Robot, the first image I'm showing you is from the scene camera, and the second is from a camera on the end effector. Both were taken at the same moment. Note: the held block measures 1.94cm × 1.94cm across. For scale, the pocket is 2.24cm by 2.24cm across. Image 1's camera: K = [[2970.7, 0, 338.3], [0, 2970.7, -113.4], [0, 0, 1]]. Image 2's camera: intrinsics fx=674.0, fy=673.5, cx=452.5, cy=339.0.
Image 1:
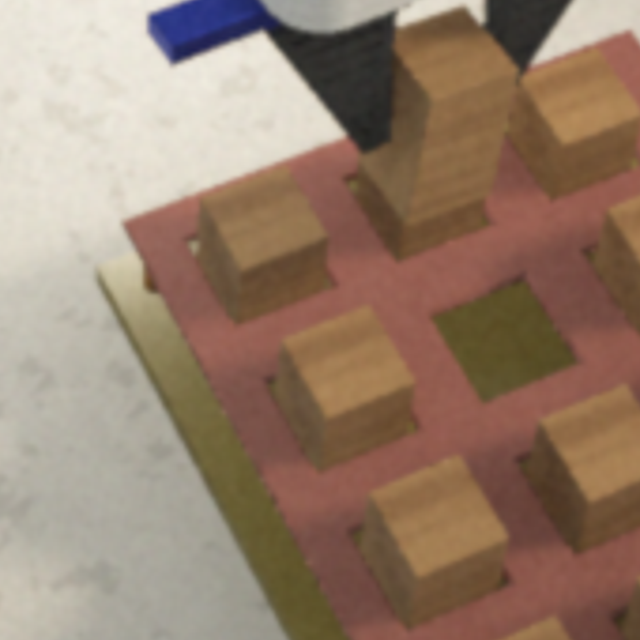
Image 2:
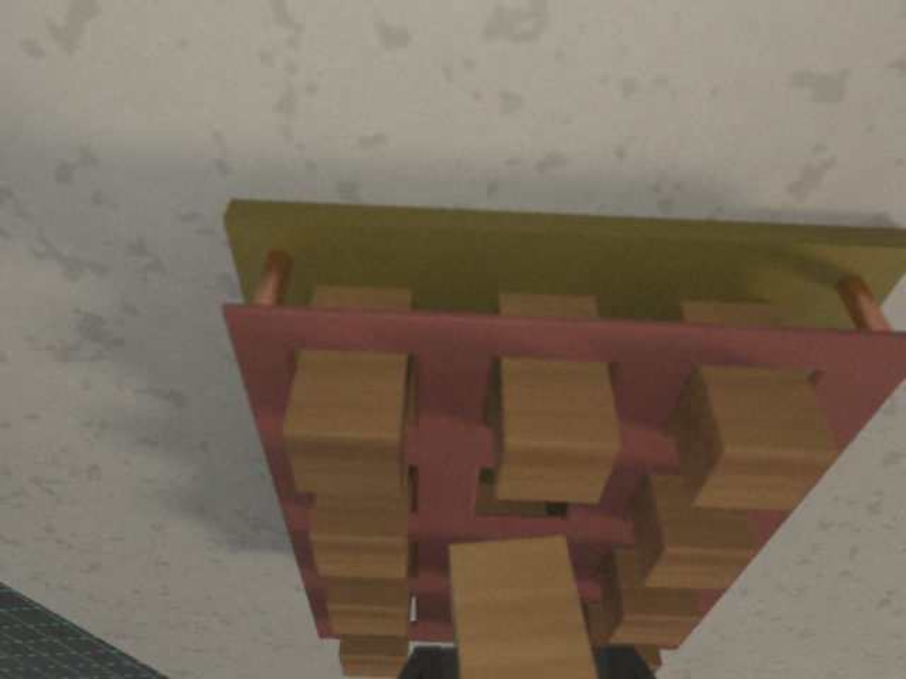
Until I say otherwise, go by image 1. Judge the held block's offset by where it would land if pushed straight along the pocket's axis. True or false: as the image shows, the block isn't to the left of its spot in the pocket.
False
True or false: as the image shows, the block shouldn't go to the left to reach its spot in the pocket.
True
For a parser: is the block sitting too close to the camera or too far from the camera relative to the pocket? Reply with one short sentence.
It is too far from the camera.
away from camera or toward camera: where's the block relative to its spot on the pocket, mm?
away from camera, 14.9 mm
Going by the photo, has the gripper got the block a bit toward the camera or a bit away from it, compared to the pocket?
A bit away from the camera, 14.9 mm.
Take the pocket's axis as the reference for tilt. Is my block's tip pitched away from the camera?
No.
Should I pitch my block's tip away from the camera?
Yes.
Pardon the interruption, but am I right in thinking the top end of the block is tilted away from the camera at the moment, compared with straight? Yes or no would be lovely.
Yes
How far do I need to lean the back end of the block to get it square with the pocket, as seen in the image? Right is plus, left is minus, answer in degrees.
-2°
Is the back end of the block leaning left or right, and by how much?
Right, 2°
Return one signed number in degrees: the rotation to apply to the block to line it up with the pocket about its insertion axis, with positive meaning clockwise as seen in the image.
2
